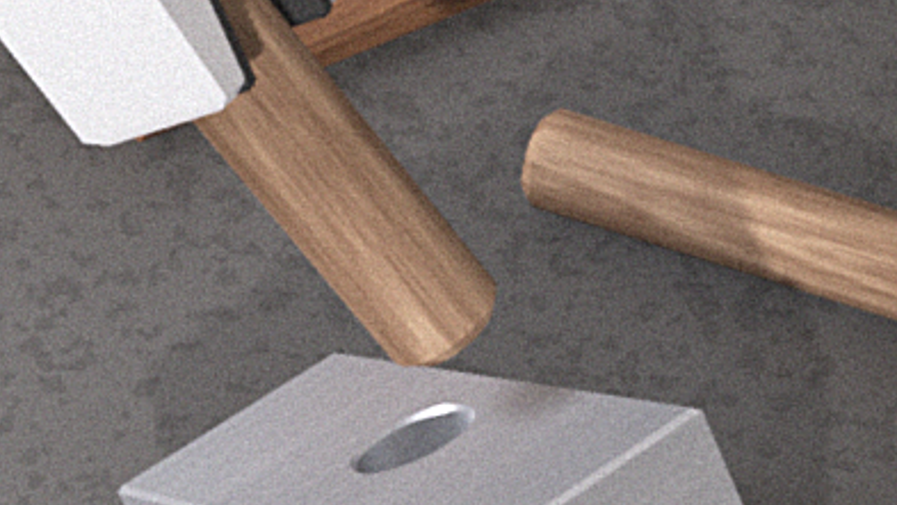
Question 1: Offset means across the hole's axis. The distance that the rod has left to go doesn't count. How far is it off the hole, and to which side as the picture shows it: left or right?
8.1 mm to the right
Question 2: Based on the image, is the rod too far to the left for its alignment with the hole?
No
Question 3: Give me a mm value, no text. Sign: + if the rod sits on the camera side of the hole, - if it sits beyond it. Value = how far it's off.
10.9
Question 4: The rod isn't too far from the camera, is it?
No, it isn't.
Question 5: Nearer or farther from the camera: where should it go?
farther
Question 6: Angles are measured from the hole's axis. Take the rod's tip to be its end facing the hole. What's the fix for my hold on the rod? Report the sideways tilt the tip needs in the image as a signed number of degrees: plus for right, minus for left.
-14°
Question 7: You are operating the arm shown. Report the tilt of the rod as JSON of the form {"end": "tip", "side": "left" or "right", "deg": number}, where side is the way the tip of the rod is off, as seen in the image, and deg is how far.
{"end": "tip", "side": "right", "deg": 14}
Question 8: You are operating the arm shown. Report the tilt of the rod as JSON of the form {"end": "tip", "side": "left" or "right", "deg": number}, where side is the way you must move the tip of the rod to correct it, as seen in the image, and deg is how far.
{"end": "tip", "side": "left", "deg": 14}
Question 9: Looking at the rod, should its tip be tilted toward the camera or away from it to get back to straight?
toward
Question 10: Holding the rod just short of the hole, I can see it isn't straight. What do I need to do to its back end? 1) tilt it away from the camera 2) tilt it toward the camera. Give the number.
1
